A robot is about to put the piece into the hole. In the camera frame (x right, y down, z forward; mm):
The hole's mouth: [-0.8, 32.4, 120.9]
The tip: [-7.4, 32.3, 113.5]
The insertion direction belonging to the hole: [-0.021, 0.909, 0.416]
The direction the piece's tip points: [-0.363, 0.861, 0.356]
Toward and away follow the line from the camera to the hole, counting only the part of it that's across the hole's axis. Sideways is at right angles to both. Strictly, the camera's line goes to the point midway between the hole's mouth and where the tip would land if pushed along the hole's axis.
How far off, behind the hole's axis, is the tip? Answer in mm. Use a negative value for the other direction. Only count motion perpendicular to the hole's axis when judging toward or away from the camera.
-6.6
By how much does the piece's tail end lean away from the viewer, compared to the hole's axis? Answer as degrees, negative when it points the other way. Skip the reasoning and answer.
2
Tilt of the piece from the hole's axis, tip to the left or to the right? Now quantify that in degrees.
Left, 20°
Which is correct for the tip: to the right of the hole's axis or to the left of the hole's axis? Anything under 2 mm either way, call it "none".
Left
